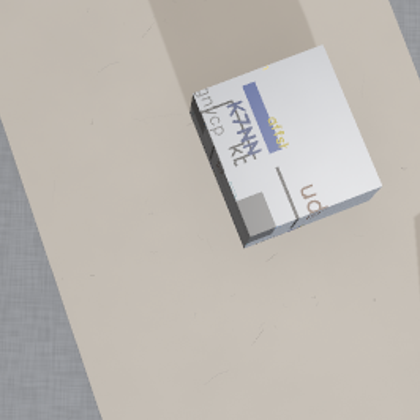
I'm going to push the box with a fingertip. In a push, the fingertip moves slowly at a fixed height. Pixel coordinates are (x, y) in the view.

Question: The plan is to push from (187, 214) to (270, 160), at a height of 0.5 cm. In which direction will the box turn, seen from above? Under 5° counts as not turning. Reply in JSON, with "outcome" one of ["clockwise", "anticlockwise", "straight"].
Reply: {"outcome": "straight"}
